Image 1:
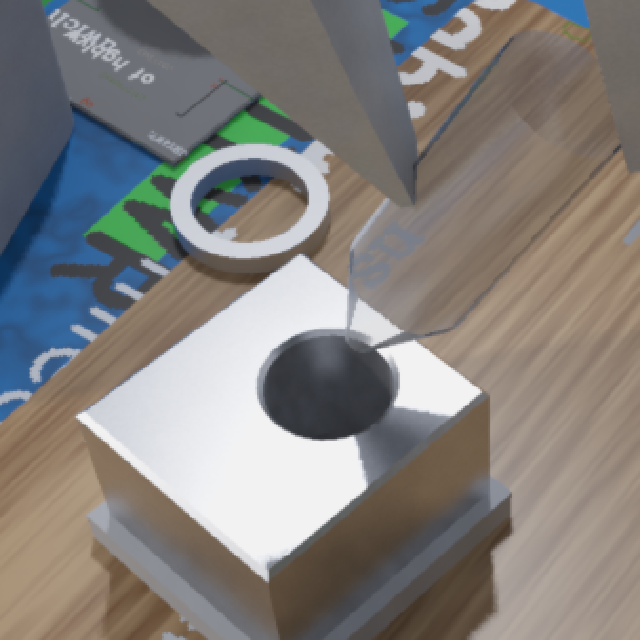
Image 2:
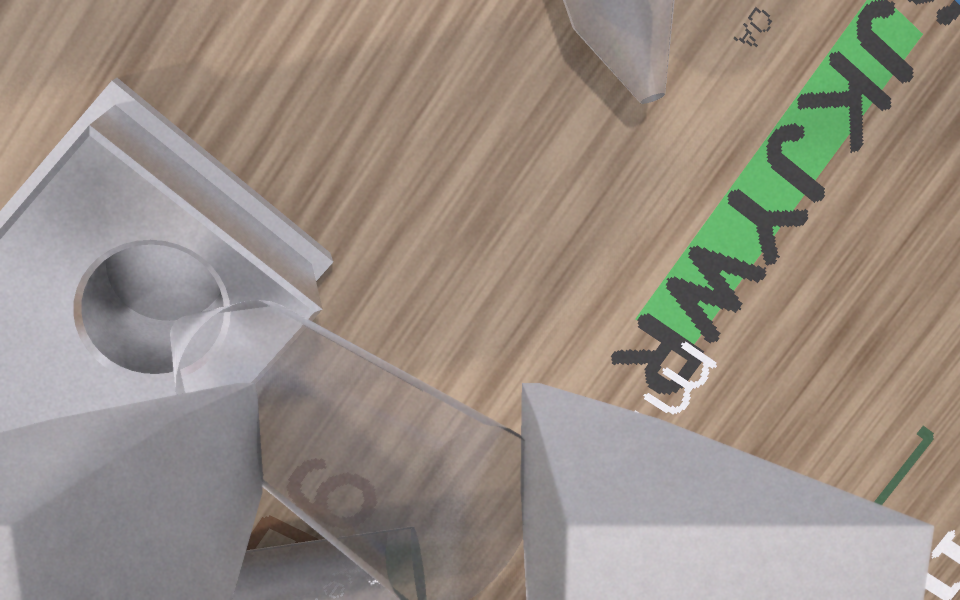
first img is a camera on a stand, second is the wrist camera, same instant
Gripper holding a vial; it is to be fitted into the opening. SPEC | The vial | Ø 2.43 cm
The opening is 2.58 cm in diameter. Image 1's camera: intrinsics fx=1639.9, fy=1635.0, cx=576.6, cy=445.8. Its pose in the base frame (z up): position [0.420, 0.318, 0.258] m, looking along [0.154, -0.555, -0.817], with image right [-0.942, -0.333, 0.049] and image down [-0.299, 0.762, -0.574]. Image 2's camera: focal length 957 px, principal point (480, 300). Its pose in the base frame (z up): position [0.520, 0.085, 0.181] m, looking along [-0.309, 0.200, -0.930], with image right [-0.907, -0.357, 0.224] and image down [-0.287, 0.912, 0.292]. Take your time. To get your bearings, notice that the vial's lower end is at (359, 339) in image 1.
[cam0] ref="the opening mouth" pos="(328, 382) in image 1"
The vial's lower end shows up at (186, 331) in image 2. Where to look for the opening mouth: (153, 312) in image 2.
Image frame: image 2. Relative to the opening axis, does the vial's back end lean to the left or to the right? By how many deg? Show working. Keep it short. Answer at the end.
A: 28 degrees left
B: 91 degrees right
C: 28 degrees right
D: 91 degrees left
Tip at (186, 331)
50 mm back along its center line: (345, 438)
If it were straight, that would be at (162, 457)
The difference has a component of 176.9 px to the right
At about 7.52 px/mm, that's 176.9 / 7.52 = 23.5 mm
Its back end leans asin(23.5 / 50) = 28° that way, so its tip points to the left
Final answer: C
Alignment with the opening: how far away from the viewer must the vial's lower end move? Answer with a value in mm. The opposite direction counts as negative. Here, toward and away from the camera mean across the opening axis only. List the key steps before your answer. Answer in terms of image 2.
Image 2: tip at (186, 331), opening at (153, 312)
Image 1: tip at (359, 339), opening at (328, 382)
Let g be the gap along the axis, d the offset away from image 2's camera, and s the offset to the right in image 2
s ≈ 6.4 mm
In image 2 it looks 1.8 mm out along the axis: 0.32 g + 0.95 d - 0.05 s = 1.8
In image 1 it looks 7.6 mm out along the axis: 0.61 g - 0.71 d - 0.35 s = 7.6
Solving: g = 13.5 mm, d = -2.3 mm
Final answer: 2.3
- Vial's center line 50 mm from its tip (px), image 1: (486, 188)
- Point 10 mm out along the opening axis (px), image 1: (324, 351)
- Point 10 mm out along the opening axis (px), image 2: (148, 329)
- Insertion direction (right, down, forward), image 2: [-0.22, -0.29, 0.93]
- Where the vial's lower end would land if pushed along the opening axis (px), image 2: (190, 309)
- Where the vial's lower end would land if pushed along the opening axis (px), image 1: (363, 382)
